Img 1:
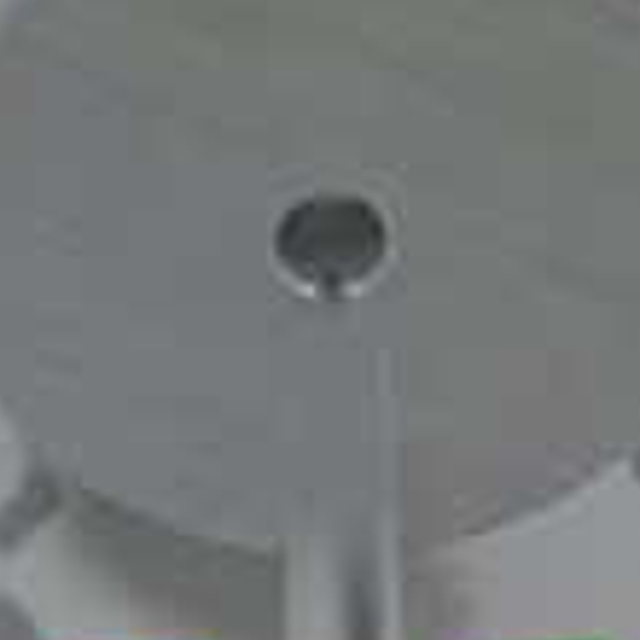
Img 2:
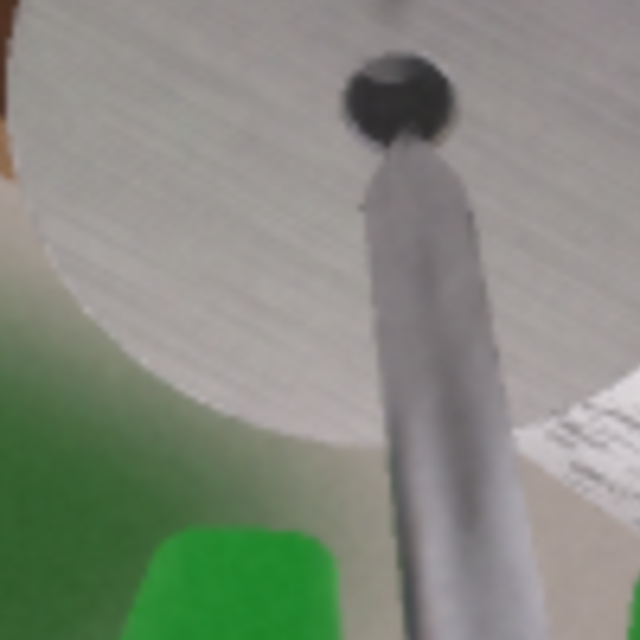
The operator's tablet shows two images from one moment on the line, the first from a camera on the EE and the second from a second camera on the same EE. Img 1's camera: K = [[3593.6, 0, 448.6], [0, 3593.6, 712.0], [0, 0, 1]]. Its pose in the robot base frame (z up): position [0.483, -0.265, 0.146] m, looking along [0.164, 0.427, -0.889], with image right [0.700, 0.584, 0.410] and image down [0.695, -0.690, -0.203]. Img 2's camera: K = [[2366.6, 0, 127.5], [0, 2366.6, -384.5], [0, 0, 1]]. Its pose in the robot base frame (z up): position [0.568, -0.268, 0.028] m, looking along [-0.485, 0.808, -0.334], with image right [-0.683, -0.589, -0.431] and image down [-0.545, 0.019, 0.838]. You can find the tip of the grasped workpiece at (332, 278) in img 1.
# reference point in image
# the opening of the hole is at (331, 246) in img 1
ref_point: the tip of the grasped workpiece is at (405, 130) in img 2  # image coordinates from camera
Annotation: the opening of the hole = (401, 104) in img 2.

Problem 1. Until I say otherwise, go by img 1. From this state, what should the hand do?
It's lined up and straight, so push it straight in.
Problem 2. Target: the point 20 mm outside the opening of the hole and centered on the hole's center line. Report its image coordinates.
(340, 516)
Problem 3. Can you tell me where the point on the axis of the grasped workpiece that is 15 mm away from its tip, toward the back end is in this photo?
(338, 481)
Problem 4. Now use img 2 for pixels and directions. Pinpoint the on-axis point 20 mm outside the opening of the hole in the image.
(434, 339)
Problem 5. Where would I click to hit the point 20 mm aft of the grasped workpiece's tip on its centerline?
(440, 377)
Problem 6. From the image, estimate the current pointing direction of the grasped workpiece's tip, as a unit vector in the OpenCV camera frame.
[0.05, -0.26, 0.96]
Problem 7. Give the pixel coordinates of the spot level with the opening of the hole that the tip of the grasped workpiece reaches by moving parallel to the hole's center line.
(402, 104)
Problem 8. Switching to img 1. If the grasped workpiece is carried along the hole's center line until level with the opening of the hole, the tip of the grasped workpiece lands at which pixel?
(330, 246)
